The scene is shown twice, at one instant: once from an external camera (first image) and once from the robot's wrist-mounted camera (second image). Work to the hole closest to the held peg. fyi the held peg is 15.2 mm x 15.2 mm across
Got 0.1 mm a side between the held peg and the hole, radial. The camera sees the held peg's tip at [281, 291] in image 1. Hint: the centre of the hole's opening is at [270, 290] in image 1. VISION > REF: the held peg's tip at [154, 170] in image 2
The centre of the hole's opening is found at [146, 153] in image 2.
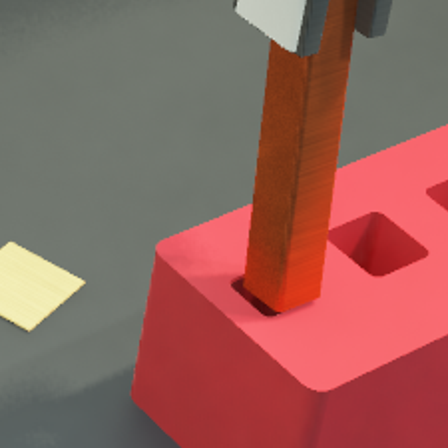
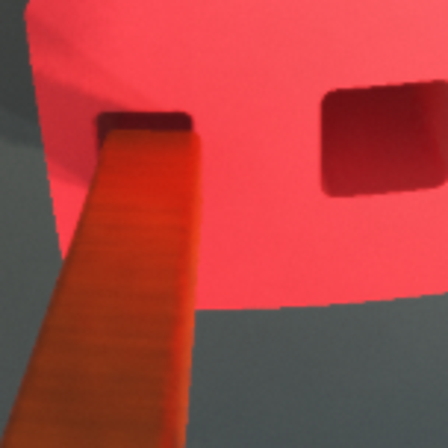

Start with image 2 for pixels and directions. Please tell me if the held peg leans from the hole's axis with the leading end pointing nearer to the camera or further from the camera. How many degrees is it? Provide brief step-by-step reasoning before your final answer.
If it were straight, the held peg would be seen about 35° from end-on
It's seen about 28° from end-on
Its rear end leans 35 - 28 = 7° nearer to the camera, so its leading end points further from the camera
Answer: further, 7°

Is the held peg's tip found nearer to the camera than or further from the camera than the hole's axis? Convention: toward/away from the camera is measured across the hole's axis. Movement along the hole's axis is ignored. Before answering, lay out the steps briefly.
Image 2: leading end at [154, 170], hole at [146, 153]
Image 1: leading end at [281, 291], hole at [270, 290]
Let g be the gap along the axis, d the offset away from image 2's camera, and s the offset to the right in image 2
s ≈ 1.8 mm
In image 2 it looks 2.6 mm out along the axis: 0.56 g + 0.83 d - 0.01 s = 2.6
In image 1 it looks 0.3 mm out along the axis: 0.78 g - 0.5 d + 0.37 s = 0.3
Solving: g = 1.1 mm, d = 2.4 mm
Answer: further

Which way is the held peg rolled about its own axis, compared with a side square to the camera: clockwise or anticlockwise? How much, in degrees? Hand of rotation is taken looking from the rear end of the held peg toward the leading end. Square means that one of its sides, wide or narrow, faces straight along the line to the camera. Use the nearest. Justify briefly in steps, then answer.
Across its leading end, its midline runs from [107, 169] to [202, 171]
Square to the camera, that would run from [108, 161] to [201, 178]
So it's rolled about 11° anticlockwise
Answer: anticlockwise, 11°

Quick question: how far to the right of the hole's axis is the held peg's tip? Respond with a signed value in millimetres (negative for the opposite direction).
+1.8
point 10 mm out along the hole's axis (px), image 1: [276, 260]
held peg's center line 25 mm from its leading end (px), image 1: [291, 208]
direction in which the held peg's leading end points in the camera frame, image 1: [-0.06, 0.90, 0.42]
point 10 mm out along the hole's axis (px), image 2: [139, 187]
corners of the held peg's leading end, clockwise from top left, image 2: [105, 128], [201, 129], [202, 210], [110, 208]
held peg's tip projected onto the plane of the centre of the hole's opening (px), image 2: [155, 166]
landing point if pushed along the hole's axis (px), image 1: [280, 294]

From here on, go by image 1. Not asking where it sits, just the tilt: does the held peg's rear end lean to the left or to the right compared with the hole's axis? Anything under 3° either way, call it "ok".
left

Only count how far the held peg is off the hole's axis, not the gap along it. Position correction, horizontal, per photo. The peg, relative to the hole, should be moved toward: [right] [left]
Left

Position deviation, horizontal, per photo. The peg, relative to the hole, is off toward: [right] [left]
Right
